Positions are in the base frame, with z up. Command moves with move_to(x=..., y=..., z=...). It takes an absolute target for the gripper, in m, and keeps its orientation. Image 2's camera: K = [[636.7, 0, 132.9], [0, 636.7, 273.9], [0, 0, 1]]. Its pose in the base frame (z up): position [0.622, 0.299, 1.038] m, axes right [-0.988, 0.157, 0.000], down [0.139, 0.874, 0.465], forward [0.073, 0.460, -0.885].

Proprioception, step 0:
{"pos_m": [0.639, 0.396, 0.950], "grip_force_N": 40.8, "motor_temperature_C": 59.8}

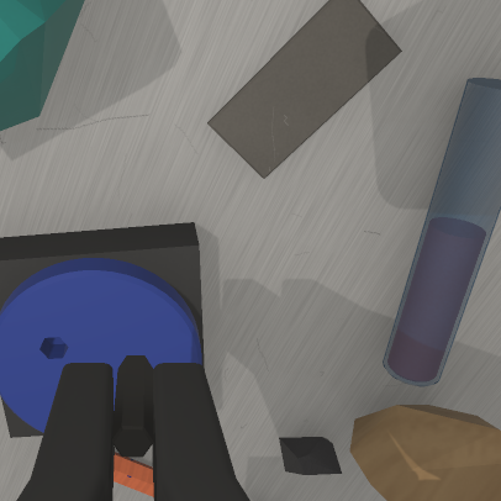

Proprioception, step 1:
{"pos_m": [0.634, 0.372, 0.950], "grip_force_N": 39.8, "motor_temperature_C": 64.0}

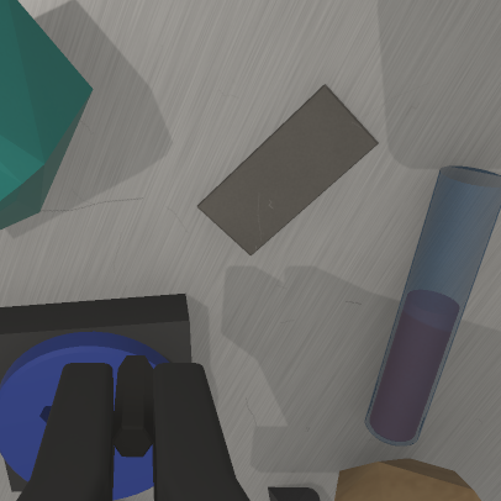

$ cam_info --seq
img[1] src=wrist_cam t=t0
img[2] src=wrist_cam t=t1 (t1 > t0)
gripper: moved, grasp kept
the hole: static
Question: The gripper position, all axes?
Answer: [0.634, 0.372, 0.950]
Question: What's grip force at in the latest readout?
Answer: 39.8 N
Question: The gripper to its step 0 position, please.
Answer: move_to(x=0.639, y=0.396, z=0.950)
